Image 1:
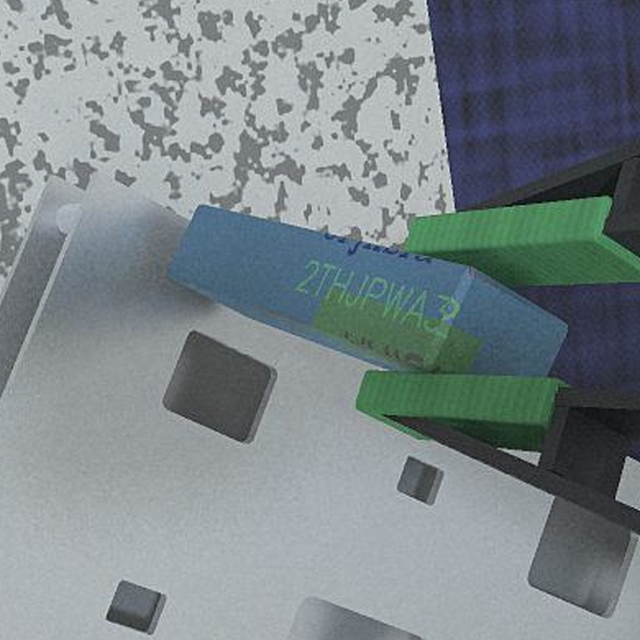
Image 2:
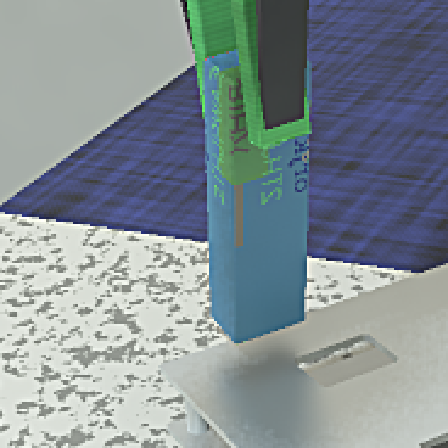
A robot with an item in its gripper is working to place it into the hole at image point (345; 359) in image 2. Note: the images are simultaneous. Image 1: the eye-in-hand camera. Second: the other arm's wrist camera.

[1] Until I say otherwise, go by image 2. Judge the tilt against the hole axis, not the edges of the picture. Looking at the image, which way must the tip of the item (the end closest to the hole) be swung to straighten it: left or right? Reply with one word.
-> right
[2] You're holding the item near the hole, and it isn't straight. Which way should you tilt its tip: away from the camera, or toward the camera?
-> toward
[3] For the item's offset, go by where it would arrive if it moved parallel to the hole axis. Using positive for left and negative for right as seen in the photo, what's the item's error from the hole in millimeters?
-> +19 mm
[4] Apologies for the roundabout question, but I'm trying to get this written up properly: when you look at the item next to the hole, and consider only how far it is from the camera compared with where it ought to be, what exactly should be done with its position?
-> Move it closer to the camera
